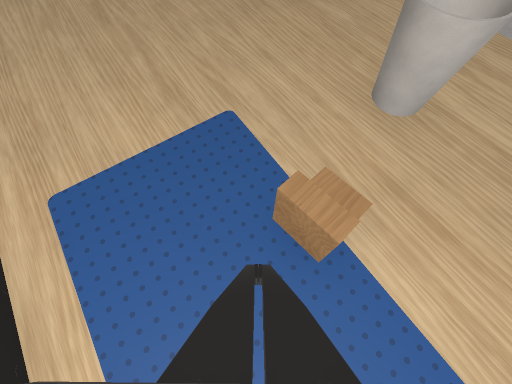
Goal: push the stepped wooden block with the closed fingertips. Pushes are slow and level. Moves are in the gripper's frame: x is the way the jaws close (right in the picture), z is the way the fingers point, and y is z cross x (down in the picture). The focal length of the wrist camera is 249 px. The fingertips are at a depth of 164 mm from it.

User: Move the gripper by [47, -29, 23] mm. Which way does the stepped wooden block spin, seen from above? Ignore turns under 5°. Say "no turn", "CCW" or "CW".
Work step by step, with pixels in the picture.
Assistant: The push goes from [258, 267] to [323, 215].
In the picture, it goes mostly right.
The center of mass is at [315, 214]. Projected to the push's height, it's at [324, 200].
The push's line passes below the center of mass.
Pushing right, below the center of mass, turns it counterclockwise.
Answer: CCW

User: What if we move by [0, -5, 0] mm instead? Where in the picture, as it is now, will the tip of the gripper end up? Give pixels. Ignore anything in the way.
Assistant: [258, 259]

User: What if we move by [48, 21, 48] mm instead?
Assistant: [313, 261]

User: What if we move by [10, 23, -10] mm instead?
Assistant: [273, 308]

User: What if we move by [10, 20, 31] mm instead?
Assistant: [270, 270]
